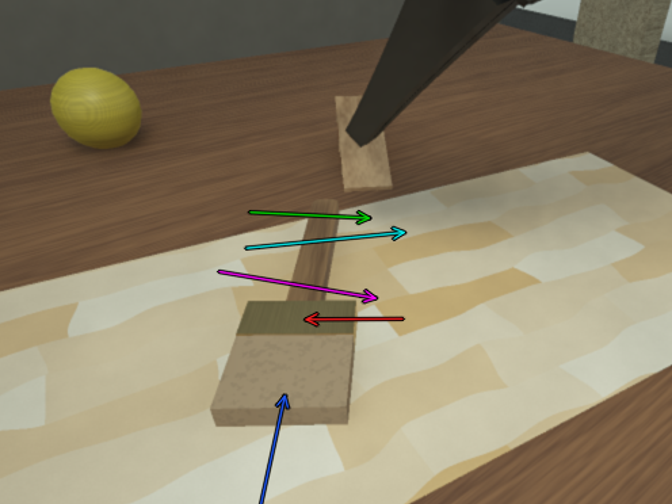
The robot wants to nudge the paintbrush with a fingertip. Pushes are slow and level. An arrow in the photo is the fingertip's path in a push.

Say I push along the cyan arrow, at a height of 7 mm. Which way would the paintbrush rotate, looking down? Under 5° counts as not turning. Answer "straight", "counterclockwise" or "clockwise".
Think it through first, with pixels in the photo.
The push goes from (246, 248) to (404, 232).
In the photo, it goes mostly right.
The center of mass is at (303, 311).
The push's line passes above the center of mass.
Pushing right, above the center of mass, turns it clockwise.
Answer: clockwise
